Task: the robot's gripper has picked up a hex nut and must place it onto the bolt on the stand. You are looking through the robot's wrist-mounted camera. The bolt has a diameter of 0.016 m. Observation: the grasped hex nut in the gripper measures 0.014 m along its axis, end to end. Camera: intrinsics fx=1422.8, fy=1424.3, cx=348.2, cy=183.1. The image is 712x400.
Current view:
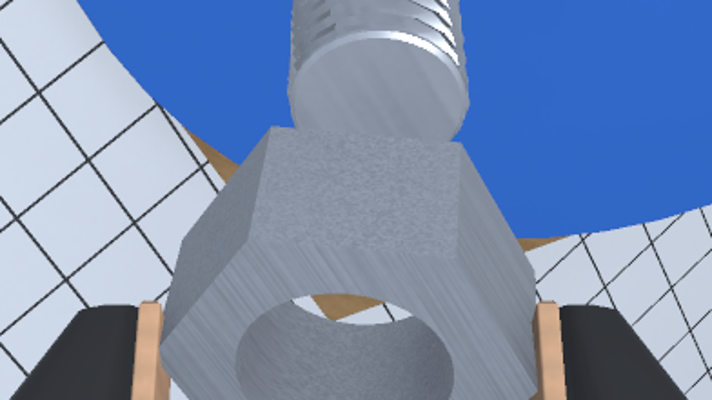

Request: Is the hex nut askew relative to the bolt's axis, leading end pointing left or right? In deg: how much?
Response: Right, 4.8°

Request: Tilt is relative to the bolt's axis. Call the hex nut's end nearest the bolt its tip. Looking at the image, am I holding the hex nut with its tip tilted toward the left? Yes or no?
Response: No

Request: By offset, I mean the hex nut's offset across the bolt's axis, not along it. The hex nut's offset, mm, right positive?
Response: -1.9 mm

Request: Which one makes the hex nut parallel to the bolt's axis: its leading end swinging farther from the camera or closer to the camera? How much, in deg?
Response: Closer, 1.1°

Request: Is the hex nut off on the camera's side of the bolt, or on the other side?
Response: the other side

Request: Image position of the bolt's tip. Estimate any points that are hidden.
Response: (378, 106)

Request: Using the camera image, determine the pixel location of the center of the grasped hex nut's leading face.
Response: (358, 253)

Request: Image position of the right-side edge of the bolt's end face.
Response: (461, 105)

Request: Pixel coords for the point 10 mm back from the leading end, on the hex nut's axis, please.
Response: (348, 339)

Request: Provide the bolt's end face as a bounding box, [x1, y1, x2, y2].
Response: [295, 38, 461, 170]

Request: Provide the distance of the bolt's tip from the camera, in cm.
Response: 12.3 cm

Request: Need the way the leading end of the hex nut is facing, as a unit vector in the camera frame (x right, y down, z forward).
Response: [0.08, -0.64, 0.77]

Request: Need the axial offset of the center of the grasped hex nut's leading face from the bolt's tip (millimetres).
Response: 11.2 mm

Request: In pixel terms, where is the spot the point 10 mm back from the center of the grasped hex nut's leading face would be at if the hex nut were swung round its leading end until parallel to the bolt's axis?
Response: (358, 341)

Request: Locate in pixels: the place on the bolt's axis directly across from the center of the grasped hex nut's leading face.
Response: (380, 192)

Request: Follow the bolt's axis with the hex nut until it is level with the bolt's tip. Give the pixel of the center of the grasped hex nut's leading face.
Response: (357, 166)
